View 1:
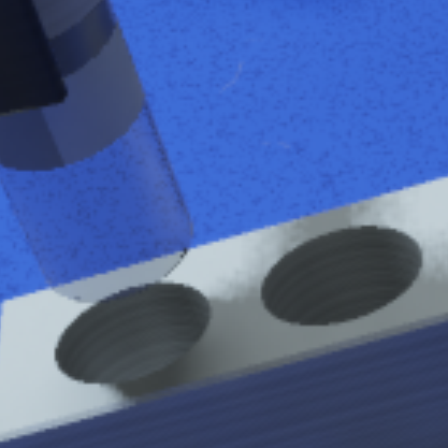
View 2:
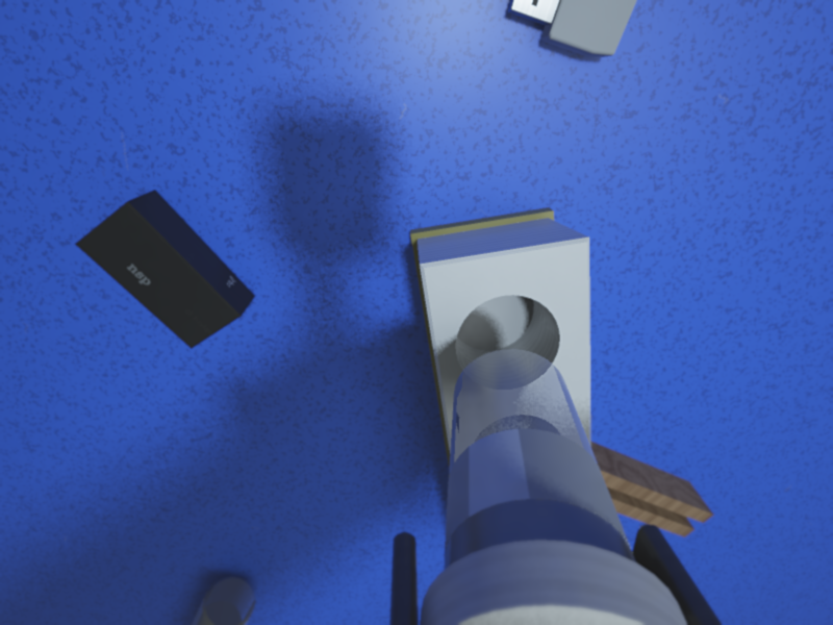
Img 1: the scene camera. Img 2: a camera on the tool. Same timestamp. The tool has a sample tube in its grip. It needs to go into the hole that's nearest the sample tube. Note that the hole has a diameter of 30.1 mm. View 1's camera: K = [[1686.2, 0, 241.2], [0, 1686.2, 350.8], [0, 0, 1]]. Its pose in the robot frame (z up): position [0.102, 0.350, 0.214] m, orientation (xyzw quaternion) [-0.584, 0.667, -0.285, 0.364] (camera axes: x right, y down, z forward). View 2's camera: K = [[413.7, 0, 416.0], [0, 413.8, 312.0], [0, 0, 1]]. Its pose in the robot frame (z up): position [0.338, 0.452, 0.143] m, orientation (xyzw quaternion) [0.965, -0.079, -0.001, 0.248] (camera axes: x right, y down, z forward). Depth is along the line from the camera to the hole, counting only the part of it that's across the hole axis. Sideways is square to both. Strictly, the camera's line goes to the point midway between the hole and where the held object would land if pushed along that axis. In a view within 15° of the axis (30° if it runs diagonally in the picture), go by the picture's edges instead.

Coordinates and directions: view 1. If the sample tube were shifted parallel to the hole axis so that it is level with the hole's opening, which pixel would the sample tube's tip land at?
[154, 339]
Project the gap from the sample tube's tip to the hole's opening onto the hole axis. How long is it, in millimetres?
19.5 mm
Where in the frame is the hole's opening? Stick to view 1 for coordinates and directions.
[132, 331]
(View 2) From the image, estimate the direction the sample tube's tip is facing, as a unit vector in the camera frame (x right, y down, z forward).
[0.11, -0.39, 0.91]
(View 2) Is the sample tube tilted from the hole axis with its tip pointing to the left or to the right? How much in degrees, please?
8 degrees right
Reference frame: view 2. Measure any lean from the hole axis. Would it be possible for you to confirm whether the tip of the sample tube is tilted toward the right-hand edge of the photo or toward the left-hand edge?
It is tilted toward the right-hand edge.
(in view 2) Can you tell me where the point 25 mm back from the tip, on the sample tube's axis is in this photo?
[521, 471]
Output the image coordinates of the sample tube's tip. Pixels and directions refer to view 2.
[509, 396]
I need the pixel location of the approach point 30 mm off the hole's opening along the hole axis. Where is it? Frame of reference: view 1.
[77, 195]
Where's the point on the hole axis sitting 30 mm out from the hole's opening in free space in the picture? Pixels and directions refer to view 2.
[538, 403]
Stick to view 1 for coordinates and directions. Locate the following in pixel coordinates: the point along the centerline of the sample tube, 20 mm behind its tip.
[82, 162]
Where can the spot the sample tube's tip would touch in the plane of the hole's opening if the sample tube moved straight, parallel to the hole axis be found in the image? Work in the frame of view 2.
[494, 359]
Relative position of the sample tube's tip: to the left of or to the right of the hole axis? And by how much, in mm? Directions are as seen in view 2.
5.3 mm left
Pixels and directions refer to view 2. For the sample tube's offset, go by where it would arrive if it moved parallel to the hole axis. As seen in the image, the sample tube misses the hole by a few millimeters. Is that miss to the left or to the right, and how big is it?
To the left, 5.3 mm
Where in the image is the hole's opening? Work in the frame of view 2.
[507, 344]
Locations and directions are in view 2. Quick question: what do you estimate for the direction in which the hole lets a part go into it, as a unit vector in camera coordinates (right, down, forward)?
[-0.02, -0.36, 0.93]
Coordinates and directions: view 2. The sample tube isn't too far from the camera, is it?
Yes, it is.
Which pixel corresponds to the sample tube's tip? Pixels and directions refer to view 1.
[119, 251]
